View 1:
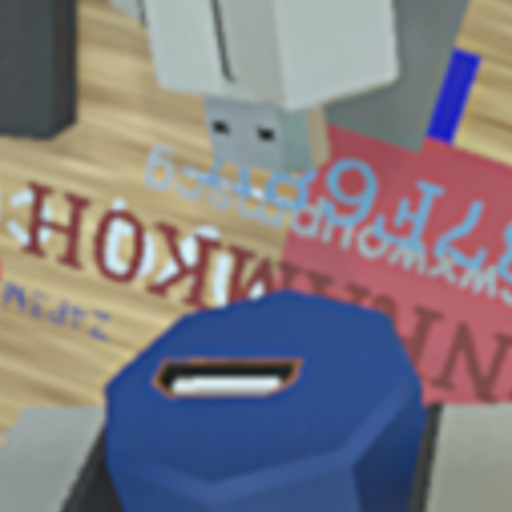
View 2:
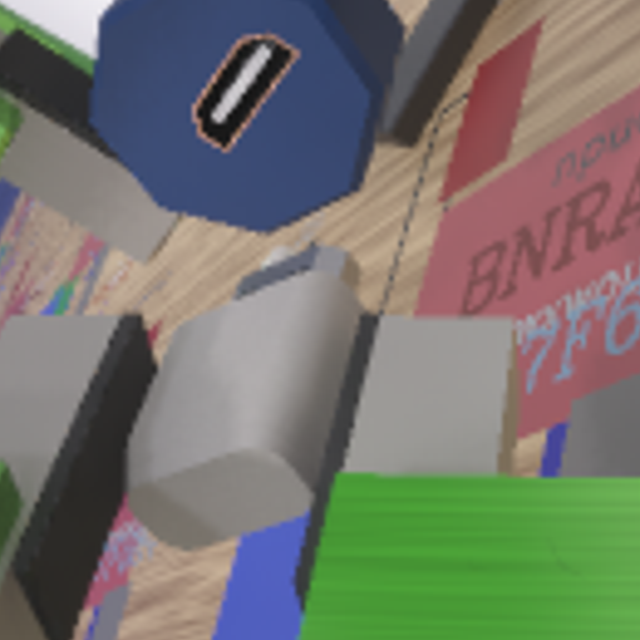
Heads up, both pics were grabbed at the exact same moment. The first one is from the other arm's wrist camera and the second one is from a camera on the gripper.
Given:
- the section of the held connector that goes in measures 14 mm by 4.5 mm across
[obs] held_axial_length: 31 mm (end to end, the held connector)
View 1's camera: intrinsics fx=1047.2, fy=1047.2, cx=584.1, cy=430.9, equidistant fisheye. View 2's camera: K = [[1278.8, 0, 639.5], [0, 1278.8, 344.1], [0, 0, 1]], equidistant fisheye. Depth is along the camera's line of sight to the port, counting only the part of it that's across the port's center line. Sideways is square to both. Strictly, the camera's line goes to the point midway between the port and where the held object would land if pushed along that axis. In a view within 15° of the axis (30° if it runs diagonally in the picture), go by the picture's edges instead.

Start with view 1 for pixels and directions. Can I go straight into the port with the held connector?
Not yet. Twist the held connector 25 degrees counterclockwise, as seen from its rear end. Move the held connector 9 mm left and 12 mm closer to the camera. Then guide it straight in.
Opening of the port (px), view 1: (223,377)
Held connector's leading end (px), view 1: (263,159)
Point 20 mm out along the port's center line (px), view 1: (181,203)
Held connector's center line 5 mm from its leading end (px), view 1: (256,115)
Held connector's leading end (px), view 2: (292,276)
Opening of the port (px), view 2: (238,88)
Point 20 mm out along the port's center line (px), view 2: (184,191)
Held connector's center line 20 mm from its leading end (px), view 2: (245,413)
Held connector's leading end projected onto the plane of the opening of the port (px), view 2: (326,181)
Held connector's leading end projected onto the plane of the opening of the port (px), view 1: (289,300)
